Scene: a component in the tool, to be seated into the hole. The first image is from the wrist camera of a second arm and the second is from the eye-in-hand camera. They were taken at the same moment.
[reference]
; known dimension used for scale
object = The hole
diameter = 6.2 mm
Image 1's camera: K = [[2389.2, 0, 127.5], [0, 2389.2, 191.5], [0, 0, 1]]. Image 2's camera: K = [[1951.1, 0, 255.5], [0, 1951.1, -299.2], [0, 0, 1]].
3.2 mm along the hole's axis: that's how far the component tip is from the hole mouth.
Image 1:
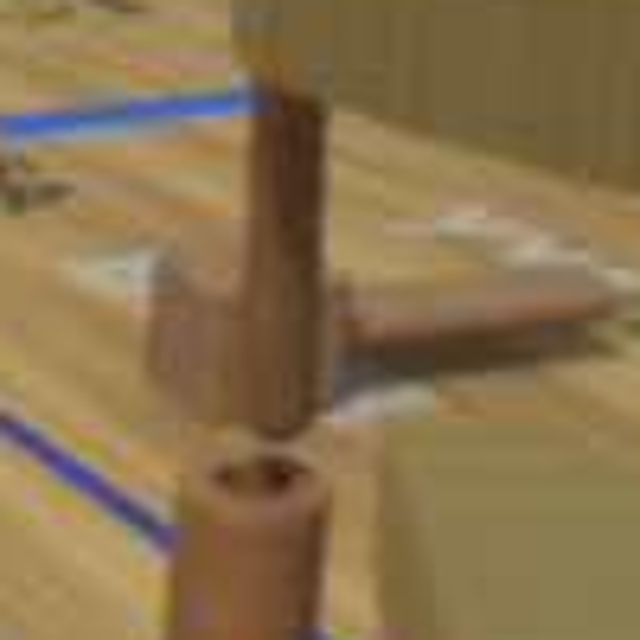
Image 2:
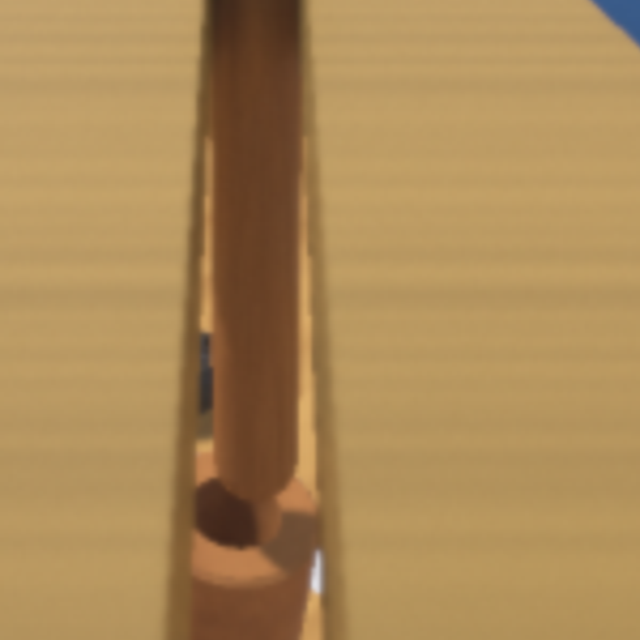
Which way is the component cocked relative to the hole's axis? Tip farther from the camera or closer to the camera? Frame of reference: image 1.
farther
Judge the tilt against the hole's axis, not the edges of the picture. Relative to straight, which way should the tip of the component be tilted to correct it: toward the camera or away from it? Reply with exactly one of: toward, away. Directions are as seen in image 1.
toward
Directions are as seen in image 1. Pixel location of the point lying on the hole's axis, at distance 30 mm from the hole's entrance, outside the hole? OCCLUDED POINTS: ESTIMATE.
x=294, y=83
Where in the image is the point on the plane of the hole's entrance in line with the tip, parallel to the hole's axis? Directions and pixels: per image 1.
x=272, y=477
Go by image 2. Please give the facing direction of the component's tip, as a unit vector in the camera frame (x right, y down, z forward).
[0.00, 0.94, 0.34]
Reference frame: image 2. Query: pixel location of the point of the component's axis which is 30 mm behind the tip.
x=256, y=76
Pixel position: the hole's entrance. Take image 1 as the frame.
x=254, y=480
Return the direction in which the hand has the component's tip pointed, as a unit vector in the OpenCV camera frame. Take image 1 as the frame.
[0.00, 0.91, 0.42]
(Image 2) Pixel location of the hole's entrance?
x=234, y=511
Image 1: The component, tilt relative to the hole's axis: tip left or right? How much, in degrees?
right, 3 deg
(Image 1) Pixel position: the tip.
x=277, y=437
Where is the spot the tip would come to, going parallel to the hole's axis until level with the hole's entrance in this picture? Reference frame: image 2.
x=249, y=526
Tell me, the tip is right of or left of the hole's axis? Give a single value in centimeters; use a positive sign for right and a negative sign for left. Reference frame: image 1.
0.13
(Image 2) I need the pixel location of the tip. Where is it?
x=256, y=488
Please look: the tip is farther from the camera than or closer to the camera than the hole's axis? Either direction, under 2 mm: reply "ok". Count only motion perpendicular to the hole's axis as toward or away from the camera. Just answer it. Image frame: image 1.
ok
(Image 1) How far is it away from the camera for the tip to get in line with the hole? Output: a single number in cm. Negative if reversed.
-0.08
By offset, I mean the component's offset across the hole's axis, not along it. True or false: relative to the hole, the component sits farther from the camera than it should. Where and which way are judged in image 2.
False
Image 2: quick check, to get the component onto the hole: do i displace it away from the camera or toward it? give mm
away from the camera, 1.0 mm
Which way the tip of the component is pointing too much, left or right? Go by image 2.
It points too much to the right.
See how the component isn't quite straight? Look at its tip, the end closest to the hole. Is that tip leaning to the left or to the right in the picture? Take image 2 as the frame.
Right
